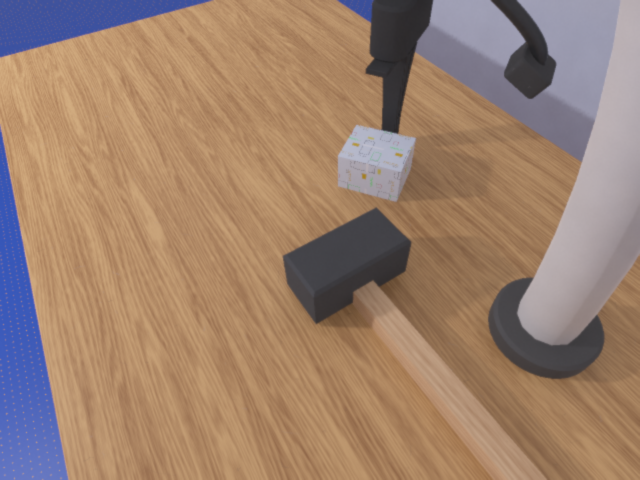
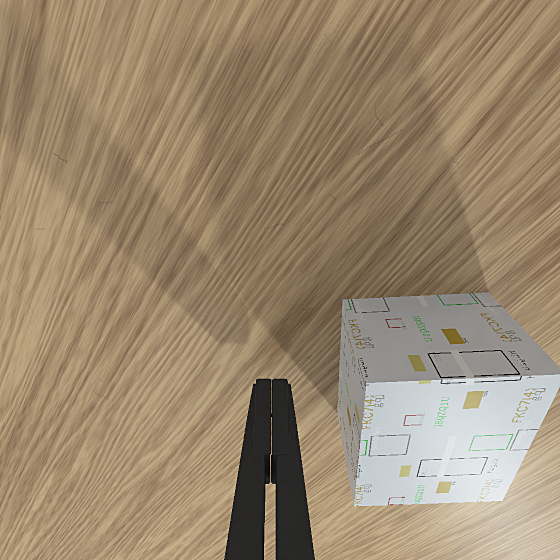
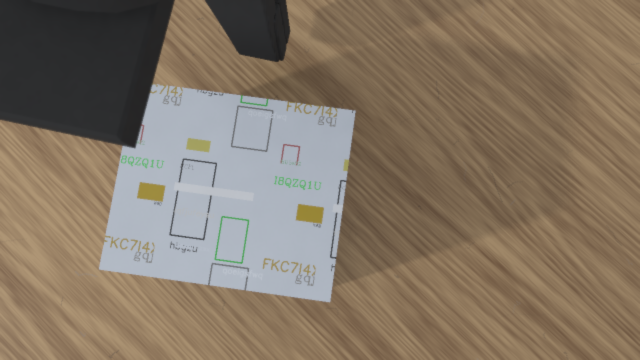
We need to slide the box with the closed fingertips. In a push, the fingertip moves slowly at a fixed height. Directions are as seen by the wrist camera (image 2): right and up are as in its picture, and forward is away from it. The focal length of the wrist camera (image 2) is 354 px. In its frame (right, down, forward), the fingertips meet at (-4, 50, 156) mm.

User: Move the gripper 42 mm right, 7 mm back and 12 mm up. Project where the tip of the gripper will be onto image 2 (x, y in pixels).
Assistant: (370, 370)

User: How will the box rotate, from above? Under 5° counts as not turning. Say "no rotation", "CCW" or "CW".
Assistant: CW

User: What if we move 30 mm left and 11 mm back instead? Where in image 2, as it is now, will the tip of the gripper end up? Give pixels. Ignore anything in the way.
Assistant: (198, 402)

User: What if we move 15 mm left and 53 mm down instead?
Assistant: (237, 514)

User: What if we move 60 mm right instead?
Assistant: (407, 393)

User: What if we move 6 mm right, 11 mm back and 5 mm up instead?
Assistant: (285, 390)
